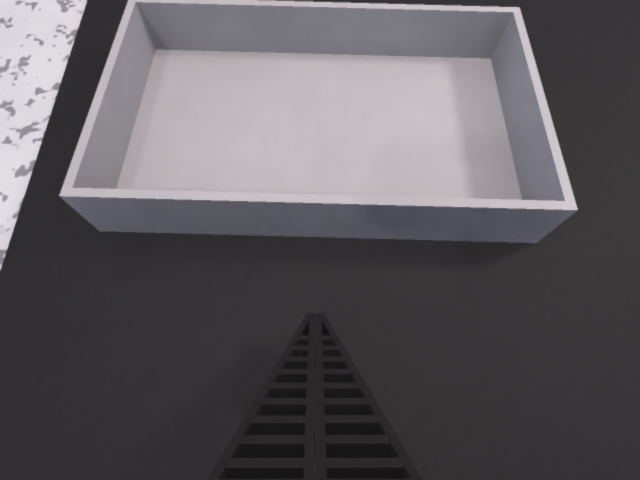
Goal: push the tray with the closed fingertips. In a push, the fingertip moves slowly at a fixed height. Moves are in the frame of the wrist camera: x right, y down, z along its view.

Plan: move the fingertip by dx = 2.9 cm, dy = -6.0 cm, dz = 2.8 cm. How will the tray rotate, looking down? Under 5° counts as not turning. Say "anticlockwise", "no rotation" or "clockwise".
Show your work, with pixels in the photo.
The push goes from [315, 323] to [381, 175].
In the photo, it goes mostly up.
The center of mass is at [321, 122]. Projected to the push's height, it's at [321, 110].
The push's line passes right of the center of mass.
Pushing up, right of the center of mass, turns it counterclockwise.
Answer: anticlockwise
